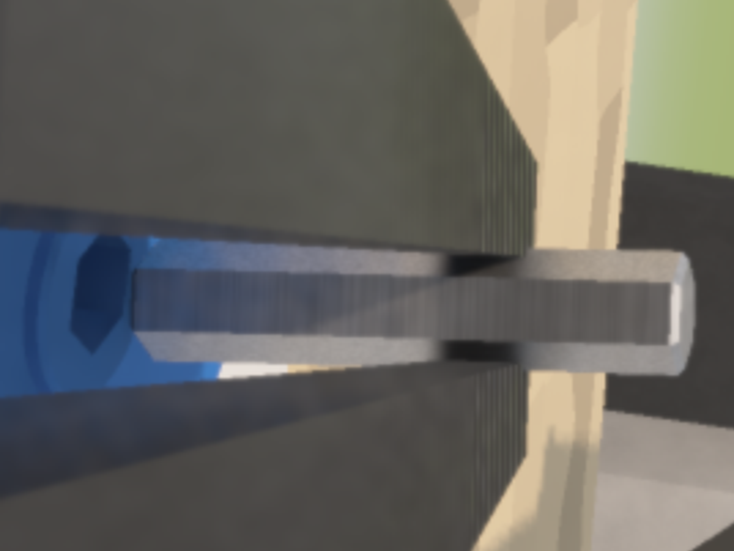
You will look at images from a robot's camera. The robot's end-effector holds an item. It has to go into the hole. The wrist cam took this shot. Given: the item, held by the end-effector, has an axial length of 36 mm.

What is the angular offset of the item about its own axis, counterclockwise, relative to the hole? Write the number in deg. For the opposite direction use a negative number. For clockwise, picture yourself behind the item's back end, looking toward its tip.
-6

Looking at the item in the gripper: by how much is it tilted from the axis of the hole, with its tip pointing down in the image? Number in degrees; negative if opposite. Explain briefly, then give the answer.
Tip at [150, 299]
30 mm back along its center line: [602, 311]
If it were straight, that would be at [598, 366]
The difference has a component of 55.0 px up in the image
At about 15.27 px/mm, that's 55.0 / 15.27 = 3.6 mm
Its back end leans asin(3.6 / 30) = 7° that way, so its tip points down in the image
Answer: 7

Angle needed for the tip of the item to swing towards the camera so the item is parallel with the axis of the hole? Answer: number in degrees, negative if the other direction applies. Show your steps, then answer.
If it were straight, the item would be seen about 68° from end-on
It's seen about 67° from end-on
Its back end leans 68 - 67 = 1° towards the camera, so its tip points away from the camera
Answer: 1

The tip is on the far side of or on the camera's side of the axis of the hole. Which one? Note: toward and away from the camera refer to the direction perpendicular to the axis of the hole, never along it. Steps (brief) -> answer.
Tip at [150, 299], hole at [101, 288]
Gap along the axis ≈ 2.0 mm
Pushed straight in, it lands at [121, 294]
Its miss has a component of 21.2 px away from the camera
Scale that way ≈ 6.45 px/mm
Offset = 21.2 / 6.45 = 3.3 mm
Answer: far side
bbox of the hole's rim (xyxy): [70, 224, 130, 352]
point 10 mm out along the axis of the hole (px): [253, 311]
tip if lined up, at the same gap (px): [130, 292]
